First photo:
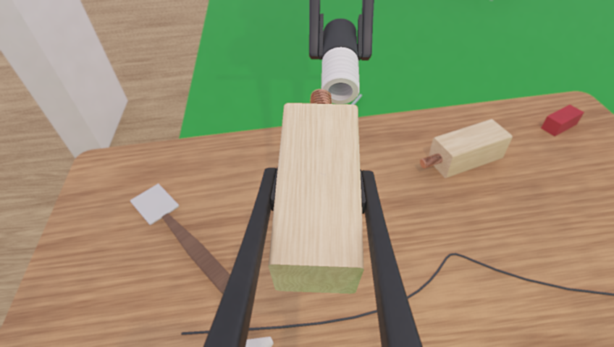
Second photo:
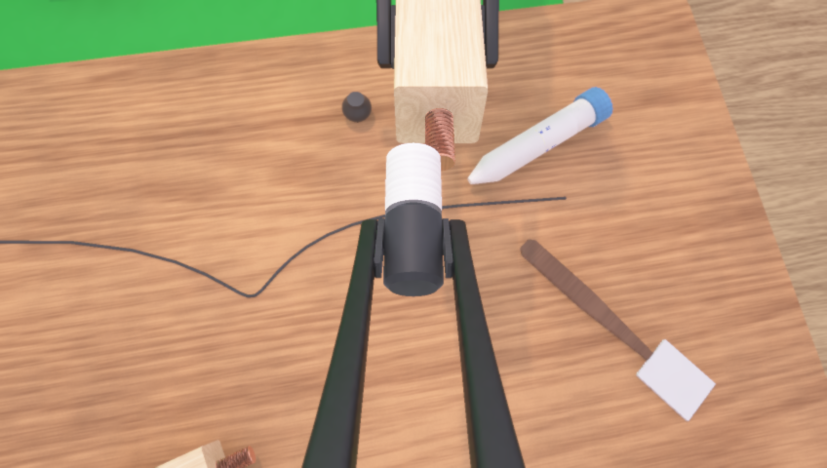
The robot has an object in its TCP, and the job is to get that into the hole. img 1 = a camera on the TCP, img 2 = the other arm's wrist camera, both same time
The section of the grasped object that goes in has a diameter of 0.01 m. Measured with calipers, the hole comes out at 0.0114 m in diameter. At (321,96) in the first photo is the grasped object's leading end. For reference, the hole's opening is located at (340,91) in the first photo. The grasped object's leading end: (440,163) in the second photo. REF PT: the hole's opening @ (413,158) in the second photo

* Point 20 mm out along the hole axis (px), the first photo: (340,125)
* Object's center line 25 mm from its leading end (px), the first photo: (319,138)
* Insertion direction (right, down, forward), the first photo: [0.04, -0.84, 0.54]
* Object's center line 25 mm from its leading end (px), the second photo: (438,103)
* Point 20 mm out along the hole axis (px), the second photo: (413,109)
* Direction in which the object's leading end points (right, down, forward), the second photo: [0.00, 0.90, -0.44]
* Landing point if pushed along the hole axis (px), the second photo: (440,163)
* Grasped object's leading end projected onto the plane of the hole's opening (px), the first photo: (321,96)
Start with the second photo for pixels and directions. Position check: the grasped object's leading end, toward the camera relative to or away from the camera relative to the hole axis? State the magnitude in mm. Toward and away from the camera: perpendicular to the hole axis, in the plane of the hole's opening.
3 mm away
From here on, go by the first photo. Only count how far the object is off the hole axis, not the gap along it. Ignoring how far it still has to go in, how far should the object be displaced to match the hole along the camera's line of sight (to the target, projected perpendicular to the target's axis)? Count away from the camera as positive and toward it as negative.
-3 mm
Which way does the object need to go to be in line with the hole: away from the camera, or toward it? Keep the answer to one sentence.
It needs to go toward the camera.
